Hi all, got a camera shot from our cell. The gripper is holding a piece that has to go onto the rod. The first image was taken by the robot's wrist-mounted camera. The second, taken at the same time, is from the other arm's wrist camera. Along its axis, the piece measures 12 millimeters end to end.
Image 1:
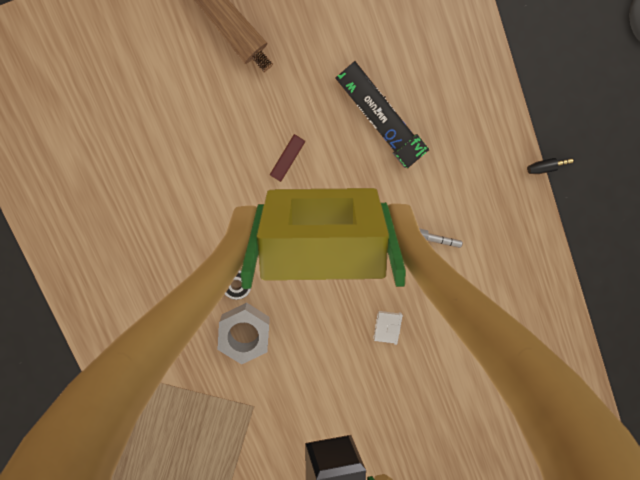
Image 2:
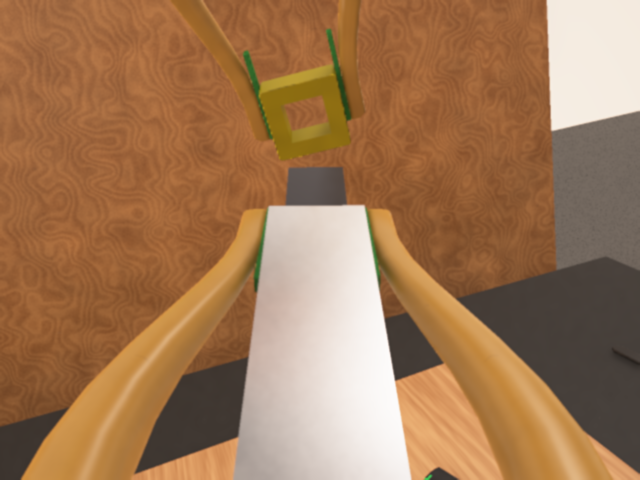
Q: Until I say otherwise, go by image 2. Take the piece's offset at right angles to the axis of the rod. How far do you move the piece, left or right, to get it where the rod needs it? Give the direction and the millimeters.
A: 3 mm right

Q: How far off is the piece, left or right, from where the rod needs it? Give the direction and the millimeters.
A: 3 mm left

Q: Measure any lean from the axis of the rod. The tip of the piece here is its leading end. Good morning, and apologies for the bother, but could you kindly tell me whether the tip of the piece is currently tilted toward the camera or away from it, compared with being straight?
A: Away

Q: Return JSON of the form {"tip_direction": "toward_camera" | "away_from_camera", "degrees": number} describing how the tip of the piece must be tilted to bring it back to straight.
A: {"tip_direction": "toward_camera", "degrees": 4}

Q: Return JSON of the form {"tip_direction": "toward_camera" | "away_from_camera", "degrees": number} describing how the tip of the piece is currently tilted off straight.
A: {"tip_direction": "away_from_camera", "degrees": 4}

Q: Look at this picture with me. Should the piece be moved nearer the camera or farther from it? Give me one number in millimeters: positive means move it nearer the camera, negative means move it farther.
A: +4 mm

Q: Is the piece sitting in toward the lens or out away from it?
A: out

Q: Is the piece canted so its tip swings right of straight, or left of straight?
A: Right

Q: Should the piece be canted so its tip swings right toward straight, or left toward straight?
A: Left
